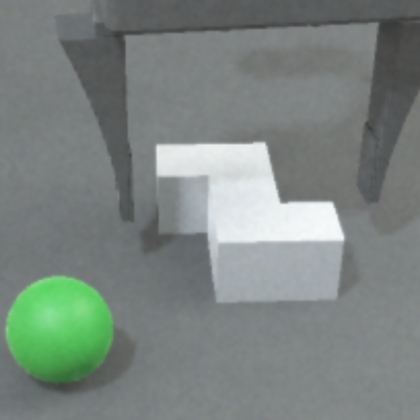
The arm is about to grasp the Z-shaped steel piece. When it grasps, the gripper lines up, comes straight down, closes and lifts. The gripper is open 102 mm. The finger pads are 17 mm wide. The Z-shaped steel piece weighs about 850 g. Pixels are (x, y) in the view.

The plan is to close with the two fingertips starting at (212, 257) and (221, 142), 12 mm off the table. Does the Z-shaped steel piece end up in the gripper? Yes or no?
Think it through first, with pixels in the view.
Way in: a finger hits the Z-shaped steel piece at (215, 221).
Answer: No
